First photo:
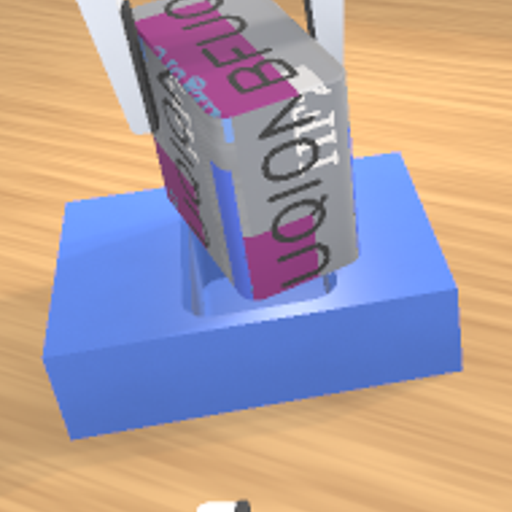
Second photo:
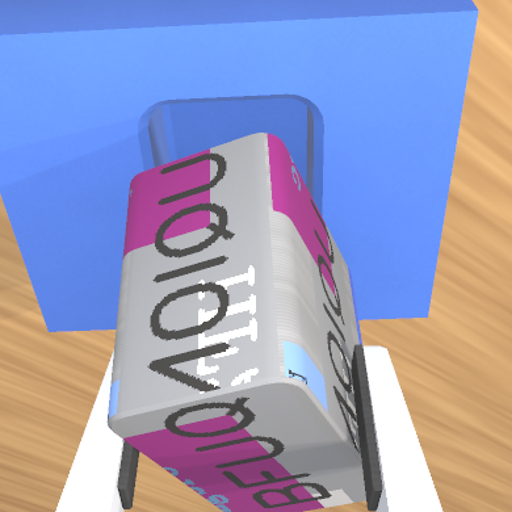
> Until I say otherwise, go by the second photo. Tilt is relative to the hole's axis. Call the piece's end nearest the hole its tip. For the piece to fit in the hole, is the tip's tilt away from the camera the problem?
No

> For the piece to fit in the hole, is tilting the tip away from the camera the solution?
Yes

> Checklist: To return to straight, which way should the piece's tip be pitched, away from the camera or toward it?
The tip should be pitched 10° away from the camera.

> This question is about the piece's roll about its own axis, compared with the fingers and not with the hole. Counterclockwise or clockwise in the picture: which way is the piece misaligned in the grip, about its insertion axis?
counterclockwise

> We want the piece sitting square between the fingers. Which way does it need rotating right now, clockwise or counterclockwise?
It needs rotating clockwise, by 23°.

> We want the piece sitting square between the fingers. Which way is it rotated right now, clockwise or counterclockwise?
Right now it's rotated counterclockwise, by 23°.

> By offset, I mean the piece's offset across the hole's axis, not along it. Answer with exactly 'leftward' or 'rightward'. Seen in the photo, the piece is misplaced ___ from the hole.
rightward

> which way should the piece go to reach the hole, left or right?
left

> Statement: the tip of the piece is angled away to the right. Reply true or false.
false

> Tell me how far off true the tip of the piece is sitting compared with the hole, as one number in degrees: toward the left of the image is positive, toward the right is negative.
2°

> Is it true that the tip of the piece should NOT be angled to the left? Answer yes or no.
yes

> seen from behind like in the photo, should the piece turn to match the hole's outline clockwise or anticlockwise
clockwise
